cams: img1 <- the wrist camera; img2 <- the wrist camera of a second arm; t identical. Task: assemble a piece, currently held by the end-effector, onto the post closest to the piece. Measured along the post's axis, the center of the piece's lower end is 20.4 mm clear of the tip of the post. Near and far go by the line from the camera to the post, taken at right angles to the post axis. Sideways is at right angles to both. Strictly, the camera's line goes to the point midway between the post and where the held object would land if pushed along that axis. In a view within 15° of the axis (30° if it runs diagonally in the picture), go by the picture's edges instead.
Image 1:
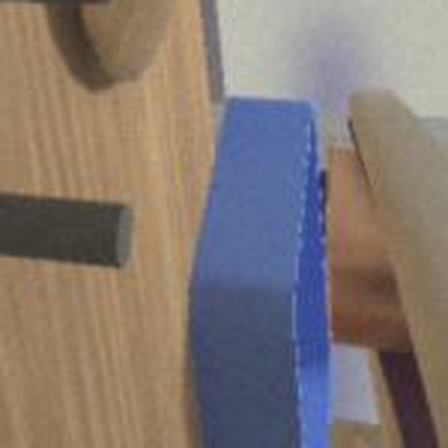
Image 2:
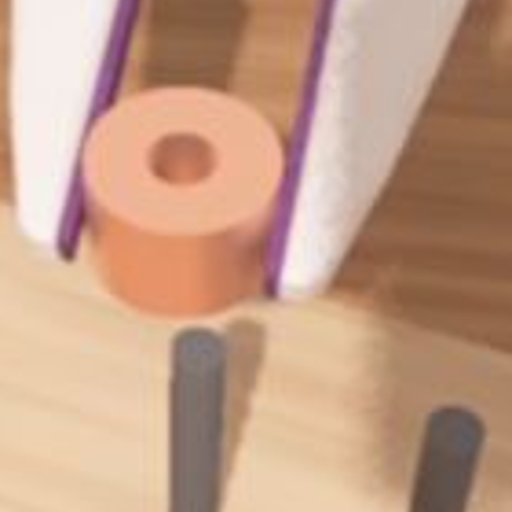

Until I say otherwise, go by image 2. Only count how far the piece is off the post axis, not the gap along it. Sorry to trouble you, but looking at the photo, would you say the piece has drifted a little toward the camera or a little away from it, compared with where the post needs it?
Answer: toward

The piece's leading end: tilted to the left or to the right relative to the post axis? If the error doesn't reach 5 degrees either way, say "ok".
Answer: ok

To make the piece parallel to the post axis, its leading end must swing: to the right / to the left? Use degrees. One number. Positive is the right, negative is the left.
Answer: 0.0

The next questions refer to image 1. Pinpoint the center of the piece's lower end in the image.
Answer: [331, 239]

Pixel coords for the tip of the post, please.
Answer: [125, 235]

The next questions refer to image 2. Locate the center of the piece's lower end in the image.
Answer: [180, 246]

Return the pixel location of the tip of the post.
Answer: [198, 348]

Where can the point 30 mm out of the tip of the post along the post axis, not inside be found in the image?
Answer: [204, 151]

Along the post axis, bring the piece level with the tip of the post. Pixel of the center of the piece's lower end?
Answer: [178, 373]

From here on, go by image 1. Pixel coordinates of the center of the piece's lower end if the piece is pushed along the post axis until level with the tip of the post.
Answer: [134, 220]

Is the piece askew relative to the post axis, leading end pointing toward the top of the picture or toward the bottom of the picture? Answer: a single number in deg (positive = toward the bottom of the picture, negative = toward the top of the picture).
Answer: 0.0

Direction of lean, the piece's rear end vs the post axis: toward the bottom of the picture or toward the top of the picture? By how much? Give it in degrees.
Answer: 0.0 degrees

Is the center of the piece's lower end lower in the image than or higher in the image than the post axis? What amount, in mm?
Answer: 1.5 mm higher

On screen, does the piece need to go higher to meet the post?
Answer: No
